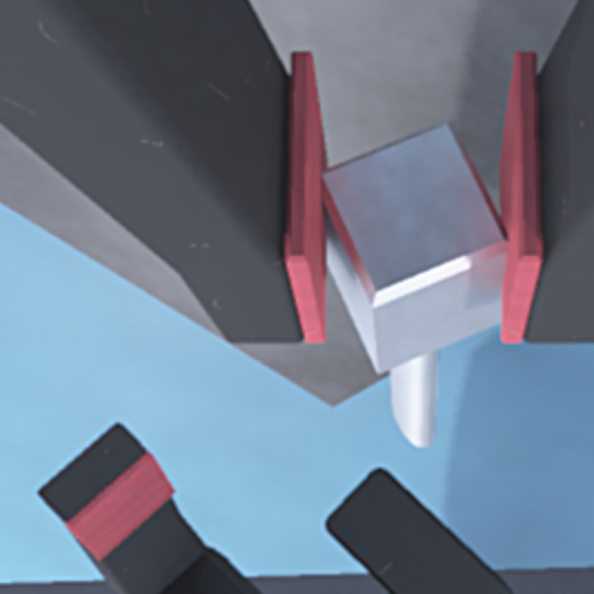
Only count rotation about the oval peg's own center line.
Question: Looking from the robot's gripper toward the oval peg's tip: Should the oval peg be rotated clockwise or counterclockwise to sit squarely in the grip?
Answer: Clockwise
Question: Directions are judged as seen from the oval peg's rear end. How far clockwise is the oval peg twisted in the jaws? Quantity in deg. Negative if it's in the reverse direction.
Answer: -24
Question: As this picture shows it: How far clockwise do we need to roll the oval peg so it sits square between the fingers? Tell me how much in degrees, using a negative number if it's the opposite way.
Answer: 24
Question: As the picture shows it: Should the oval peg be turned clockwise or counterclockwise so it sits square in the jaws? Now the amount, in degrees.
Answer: Clockwise, 24°
